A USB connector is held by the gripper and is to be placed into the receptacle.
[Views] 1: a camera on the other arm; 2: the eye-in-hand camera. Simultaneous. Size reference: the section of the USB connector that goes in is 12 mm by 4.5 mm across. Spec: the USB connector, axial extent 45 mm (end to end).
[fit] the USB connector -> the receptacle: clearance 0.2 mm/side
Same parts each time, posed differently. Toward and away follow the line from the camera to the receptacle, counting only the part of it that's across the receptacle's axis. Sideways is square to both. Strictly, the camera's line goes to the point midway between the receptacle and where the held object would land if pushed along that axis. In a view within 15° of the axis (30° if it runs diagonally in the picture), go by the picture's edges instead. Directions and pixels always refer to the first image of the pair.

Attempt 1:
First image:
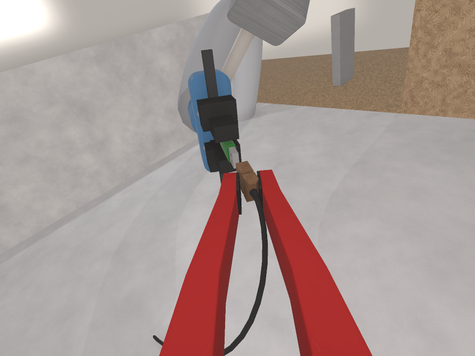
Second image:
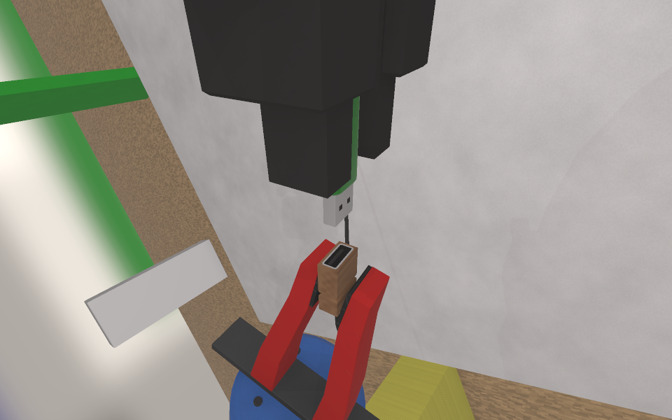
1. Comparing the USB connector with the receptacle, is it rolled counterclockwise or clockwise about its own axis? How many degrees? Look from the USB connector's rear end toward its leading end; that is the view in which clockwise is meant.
0 degrees
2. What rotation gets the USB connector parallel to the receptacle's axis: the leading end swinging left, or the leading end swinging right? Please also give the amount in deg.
0 degrees
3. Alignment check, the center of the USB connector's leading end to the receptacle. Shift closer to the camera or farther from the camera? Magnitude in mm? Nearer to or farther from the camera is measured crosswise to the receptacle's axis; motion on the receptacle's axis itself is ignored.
0 mm
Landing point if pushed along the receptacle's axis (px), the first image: (242, 172)
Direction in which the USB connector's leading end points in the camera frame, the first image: [0.25, 0.50, -0.83]

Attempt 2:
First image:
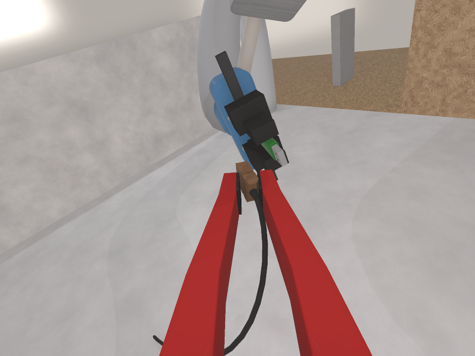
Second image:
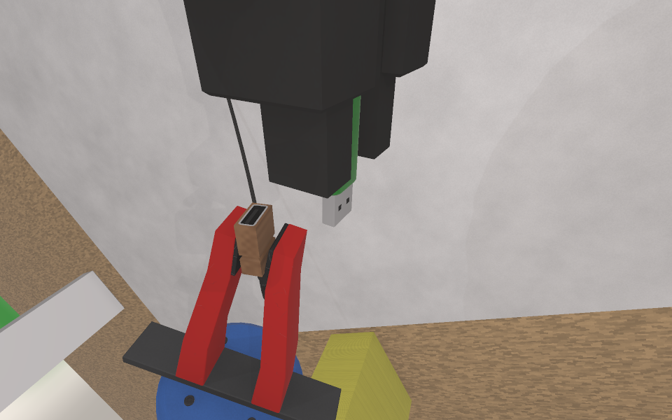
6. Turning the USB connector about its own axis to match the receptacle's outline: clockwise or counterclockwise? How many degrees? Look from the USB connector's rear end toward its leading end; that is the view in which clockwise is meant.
Counterclockwise, 19 degrees
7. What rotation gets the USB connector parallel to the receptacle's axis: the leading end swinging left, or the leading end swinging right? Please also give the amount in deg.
0 degrees
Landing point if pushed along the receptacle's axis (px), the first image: (285, 161)
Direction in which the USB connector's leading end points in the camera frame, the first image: [0.25, 0.50, -0.83]
